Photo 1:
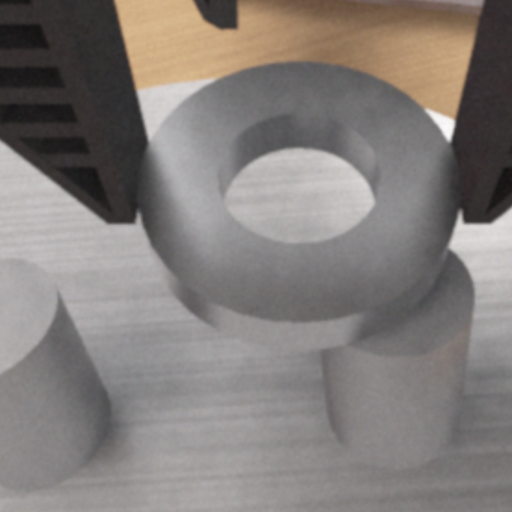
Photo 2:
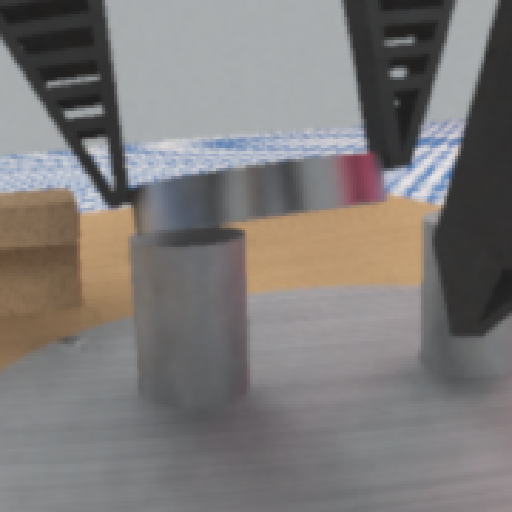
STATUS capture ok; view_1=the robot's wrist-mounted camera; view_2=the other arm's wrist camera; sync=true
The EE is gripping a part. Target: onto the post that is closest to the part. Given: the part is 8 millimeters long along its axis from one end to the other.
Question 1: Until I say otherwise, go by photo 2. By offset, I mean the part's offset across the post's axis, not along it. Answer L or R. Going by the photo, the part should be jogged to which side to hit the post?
L
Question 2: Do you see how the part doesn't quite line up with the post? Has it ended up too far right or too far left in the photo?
It's ended up too far right.
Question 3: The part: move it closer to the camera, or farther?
Farther
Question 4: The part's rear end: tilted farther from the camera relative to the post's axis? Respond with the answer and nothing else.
Yes
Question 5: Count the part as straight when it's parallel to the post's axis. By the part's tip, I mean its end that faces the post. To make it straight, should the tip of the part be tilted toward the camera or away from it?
The tip should be tilted 10° away from the camera.
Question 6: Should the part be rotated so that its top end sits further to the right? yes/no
yes
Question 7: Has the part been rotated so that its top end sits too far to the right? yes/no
no
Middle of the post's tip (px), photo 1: (393, 288)
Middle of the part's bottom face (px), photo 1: (299, 207)
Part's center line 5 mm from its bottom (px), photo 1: (299, 186)
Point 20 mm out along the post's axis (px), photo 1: (393, 175)
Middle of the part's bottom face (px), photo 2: (261, 218)
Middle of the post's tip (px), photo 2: (186, 235)
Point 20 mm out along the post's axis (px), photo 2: (181, 122)
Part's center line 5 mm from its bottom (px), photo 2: (257, 188)
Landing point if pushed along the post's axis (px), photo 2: (262, 243)
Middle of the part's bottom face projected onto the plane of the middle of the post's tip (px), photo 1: (301, 228)
